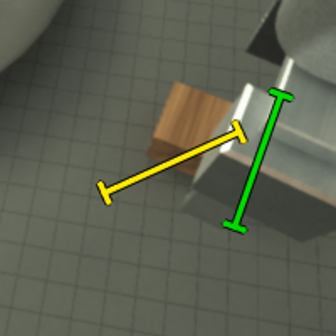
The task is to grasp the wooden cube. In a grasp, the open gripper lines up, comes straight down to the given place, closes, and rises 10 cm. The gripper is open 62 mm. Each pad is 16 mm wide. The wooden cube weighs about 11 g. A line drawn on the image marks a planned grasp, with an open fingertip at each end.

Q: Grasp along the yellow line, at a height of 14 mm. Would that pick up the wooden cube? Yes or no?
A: No
